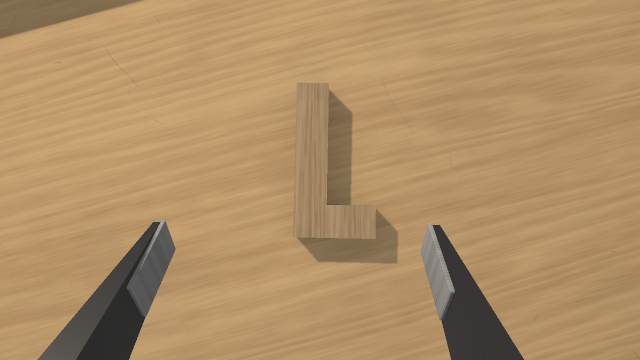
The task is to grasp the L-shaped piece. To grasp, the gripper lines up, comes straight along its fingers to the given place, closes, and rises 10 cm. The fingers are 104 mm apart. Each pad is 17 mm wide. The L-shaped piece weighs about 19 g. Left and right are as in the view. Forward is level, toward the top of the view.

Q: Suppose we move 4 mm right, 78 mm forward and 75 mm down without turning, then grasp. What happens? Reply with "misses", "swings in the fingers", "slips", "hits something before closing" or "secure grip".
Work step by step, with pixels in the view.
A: Open fingertips: (229, 97) and (393, 99)
Their height above the table: 14 mm
Way in: clear.
The fingers overlap it by 4 mm from their tips.
Width at the pads: 20 mm
Once gripped, the pads press on it head-on.
Weight: about 19 g
Center of mass: (320, 174)
The pads can hold that.
Answer: secure grip
